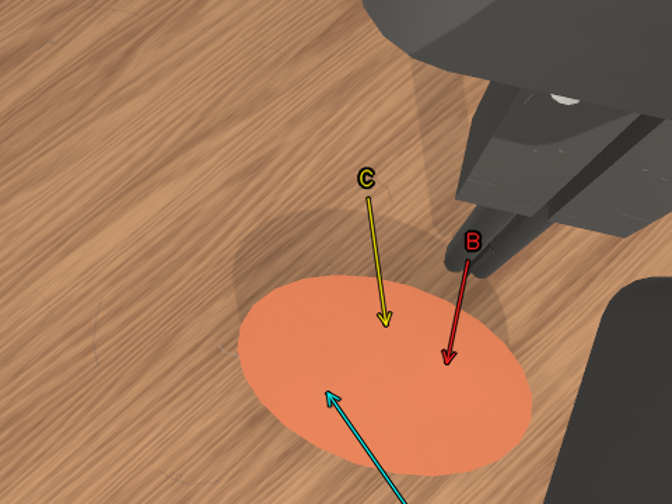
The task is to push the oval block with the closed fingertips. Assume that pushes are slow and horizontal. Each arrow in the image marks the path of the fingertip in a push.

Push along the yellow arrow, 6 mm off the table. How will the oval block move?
It slides along with almost no turn.
